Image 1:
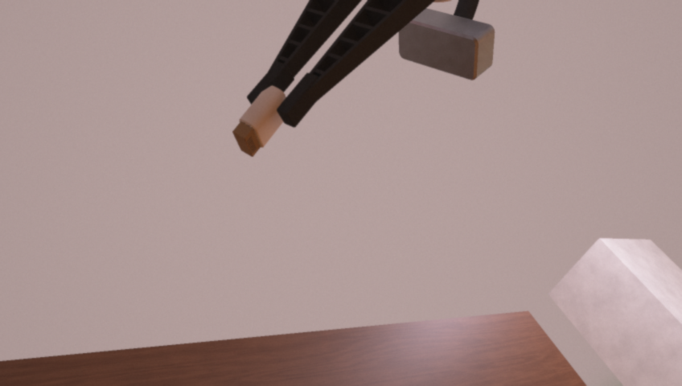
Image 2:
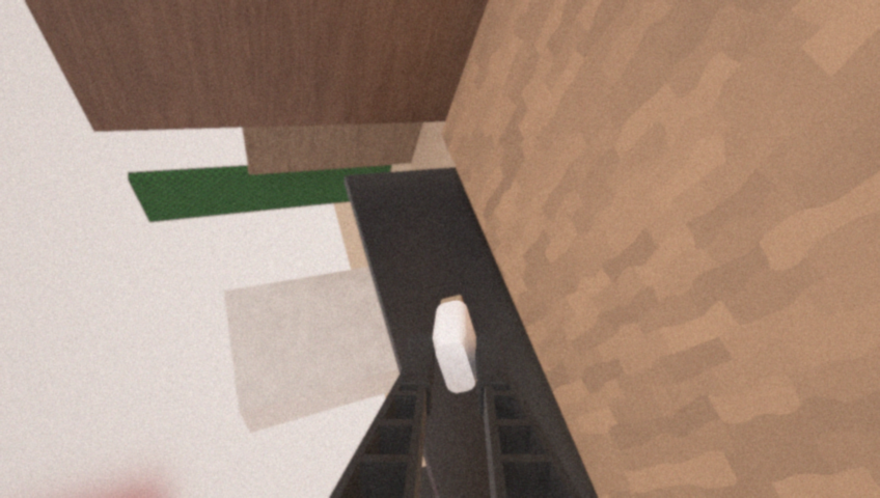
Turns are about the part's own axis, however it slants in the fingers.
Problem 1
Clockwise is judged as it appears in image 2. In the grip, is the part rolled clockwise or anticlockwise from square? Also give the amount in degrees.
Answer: Anticlockwise, 16°
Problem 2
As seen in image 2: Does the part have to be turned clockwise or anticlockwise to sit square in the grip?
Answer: Clockwise
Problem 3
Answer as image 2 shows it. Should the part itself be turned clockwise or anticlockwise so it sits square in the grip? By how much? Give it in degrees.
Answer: Clockwise, 16°
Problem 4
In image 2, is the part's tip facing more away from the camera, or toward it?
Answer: Away
